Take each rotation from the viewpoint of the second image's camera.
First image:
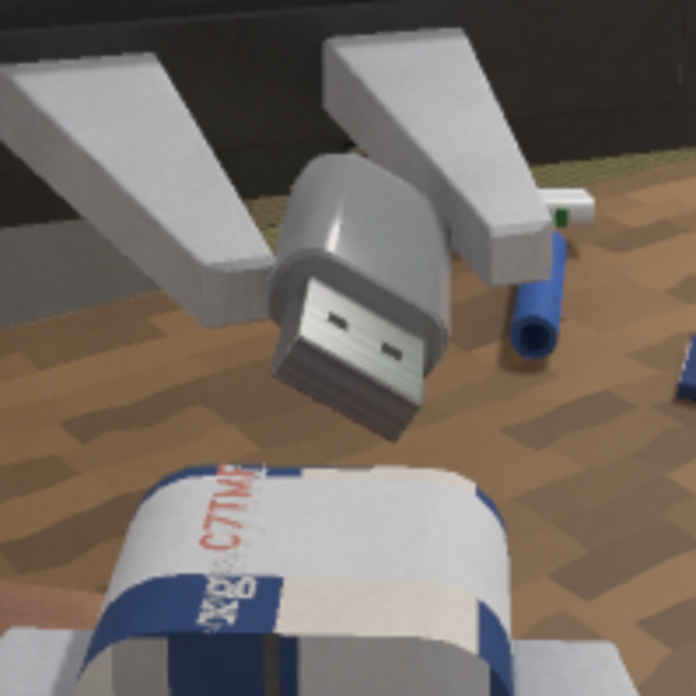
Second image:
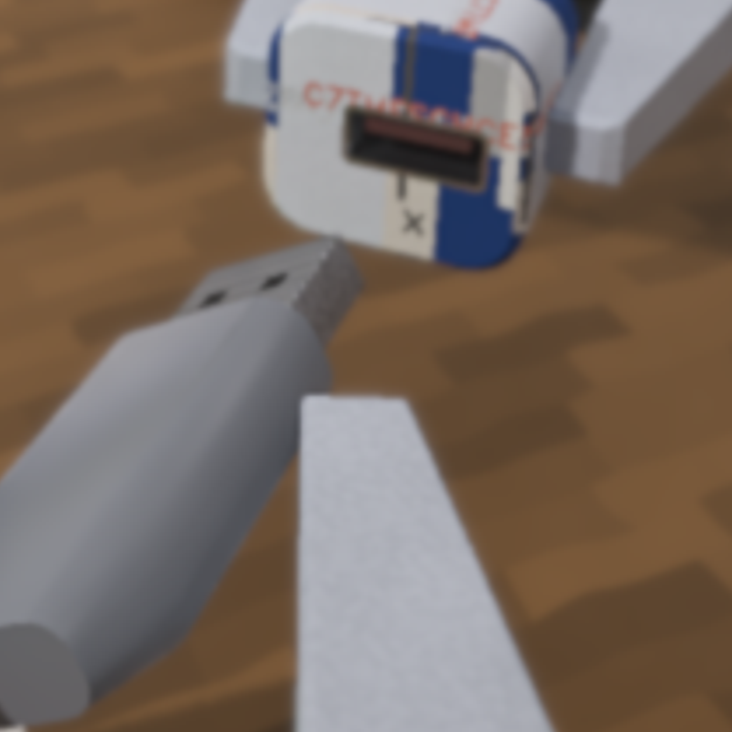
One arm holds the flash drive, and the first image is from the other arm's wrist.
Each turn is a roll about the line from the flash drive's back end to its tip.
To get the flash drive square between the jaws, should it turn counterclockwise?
No
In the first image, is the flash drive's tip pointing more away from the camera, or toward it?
Toward
